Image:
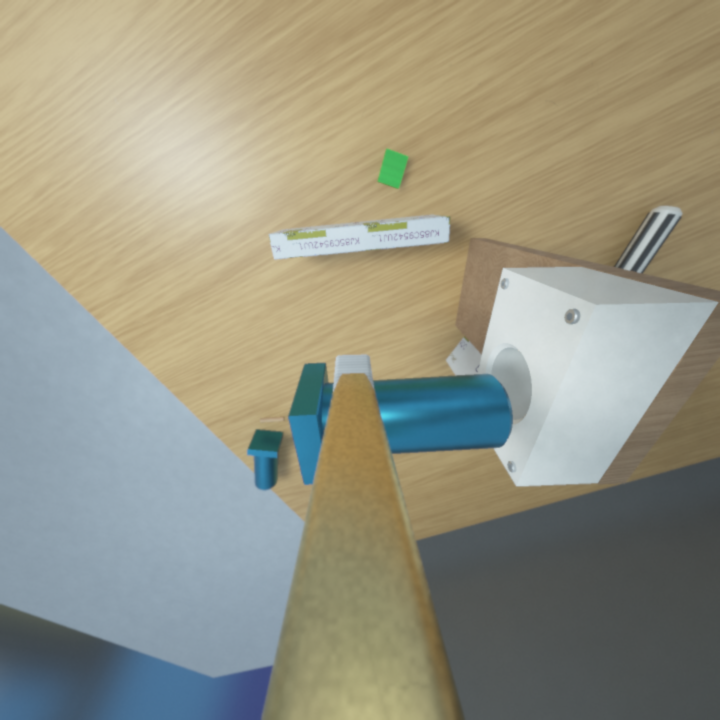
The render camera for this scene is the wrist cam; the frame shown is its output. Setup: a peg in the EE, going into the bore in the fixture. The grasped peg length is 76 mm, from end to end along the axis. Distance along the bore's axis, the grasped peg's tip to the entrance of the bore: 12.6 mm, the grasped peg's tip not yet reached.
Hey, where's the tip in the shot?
(494, 409)
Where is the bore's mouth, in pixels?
(505, 383)
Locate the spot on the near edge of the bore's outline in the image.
(528, 380)
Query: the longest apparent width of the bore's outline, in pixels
72
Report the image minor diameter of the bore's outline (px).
41
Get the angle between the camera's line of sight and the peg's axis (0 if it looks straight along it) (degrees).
64
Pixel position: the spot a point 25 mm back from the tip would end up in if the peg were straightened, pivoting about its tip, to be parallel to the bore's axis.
(432, 411)
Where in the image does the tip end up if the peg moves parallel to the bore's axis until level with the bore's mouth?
(526, 408)
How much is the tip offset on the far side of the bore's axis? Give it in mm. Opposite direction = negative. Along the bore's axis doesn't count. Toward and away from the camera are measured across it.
-12.9
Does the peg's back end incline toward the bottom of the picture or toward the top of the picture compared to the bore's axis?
down
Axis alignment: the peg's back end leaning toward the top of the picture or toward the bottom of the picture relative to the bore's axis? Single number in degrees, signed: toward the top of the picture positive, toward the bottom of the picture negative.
-2
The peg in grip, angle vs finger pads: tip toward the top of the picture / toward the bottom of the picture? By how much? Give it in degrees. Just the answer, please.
2° up
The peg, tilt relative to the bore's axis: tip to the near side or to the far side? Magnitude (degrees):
2° to the near side
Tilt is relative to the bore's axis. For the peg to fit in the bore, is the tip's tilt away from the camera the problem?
No
